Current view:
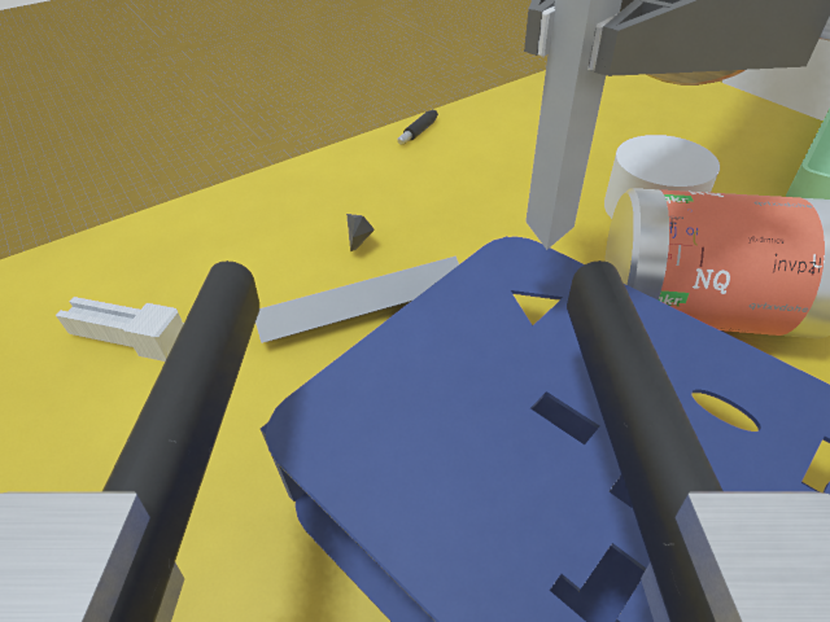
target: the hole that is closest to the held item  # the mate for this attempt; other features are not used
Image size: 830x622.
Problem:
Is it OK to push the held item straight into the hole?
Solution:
Yes. It's lined up and straight, so slide it straight in.
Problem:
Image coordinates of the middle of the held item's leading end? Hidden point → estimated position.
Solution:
(548, 232)
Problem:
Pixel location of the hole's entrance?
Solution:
(535, 303)
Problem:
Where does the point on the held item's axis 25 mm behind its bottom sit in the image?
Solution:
(561, 159)
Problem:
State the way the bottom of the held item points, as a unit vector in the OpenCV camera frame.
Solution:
[0.03, 0.70, 0.71]
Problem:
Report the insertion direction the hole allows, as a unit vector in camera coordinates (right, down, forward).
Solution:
[0.03, 0.70, 0.71]
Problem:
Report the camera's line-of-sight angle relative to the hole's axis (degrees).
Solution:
46
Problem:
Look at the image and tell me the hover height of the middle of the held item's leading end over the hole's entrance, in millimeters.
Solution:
30
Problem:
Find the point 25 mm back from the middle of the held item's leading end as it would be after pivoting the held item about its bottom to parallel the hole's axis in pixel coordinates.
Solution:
(561, 159)
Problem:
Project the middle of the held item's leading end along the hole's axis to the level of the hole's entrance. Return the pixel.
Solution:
(536, 302)
